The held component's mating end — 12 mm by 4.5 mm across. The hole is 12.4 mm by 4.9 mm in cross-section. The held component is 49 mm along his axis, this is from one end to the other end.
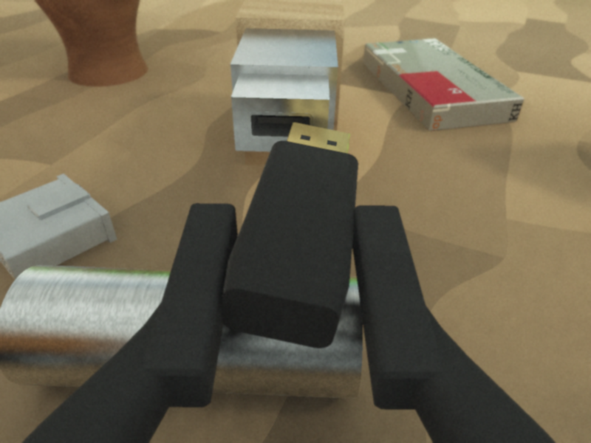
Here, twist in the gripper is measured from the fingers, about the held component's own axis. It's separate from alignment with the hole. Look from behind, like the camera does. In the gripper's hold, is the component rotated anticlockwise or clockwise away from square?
It's rotated clockwise by 8 degrees.
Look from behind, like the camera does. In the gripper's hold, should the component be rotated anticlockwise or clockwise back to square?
It should be rotated anticlockwise by 8 degrees.
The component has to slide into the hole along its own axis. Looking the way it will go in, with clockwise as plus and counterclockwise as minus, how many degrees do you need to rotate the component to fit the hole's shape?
-8°
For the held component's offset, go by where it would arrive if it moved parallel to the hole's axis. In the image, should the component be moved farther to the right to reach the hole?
No
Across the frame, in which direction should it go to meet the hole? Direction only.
left
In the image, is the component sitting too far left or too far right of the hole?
Right
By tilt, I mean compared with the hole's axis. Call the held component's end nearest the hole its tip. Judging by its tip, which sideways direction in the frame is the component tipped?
Right
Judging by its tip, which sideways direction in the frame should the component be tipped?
Left
